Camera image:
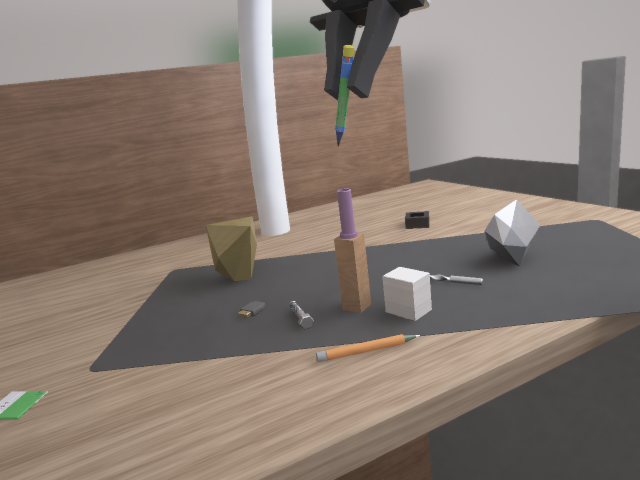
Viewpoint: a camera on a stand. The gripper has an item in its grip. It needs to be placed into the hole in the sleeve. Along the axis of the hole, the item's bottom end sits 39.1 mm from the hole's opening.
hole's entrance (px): (343, 190)
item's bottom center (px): (338, 146)
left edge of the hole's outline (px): (338, 190)
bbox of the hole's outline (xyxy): [338, 188, 349, 191]
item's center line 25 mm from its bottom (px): (341, 119)
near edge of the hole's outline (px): (343, 191)
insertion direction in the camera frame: [0.13, 0.95, 0.30]
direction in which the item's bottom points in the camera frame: [-0.08, 0.84, 0.53]
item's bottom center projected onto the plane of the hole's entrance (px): (342, 188)

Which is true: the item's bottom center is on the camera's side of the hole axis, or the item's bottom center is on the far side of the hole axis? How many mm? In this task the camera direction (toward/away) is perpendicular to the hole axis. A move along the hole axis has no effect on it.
Hard to tell from this view: probably between 3.0 mm to the camera's side and 16.0 mm to the far side. A closer look or another angle would help.

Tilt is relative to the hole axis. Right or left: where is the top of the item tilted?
right

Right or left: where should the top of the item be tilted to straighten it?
left

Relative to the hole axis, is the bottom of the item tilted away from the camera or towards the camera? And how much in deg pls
15 degrees away

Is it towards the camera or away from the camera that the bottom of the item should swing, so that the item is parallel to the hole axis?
towards
